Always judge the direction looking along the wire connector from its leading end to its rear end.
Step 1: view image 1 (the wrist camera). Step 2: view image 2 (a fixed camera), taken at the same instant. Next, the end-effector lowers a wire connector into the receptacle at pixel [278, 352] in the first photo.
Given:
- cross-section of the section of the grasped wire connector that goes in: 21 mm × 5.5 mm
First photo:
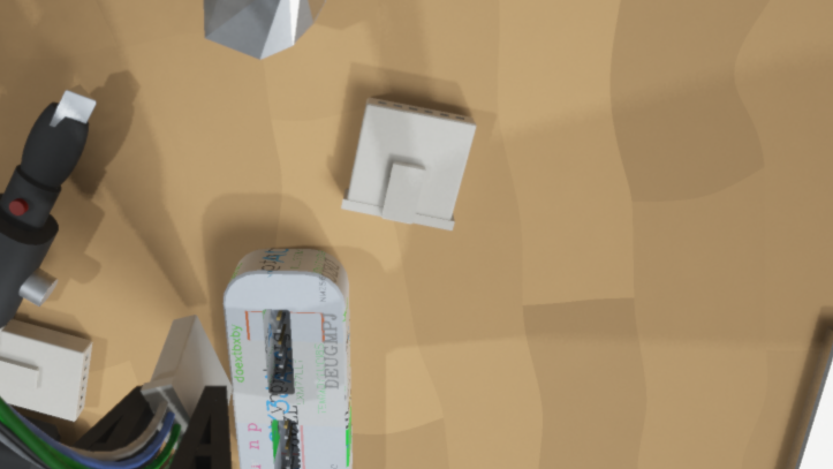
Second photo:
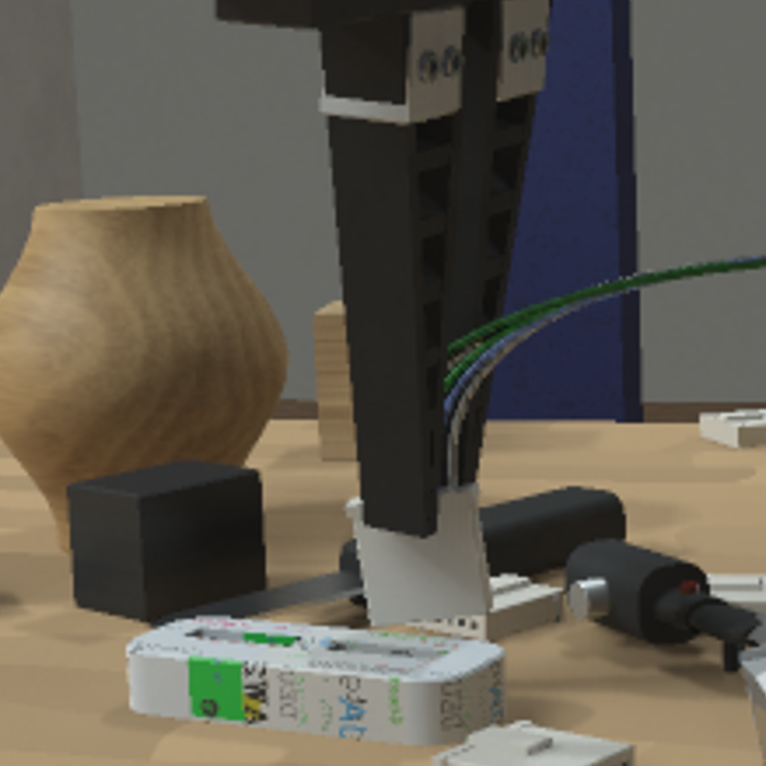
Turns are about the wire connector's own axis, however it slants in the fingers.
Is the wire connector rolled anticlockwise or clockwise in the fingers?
Clockwise
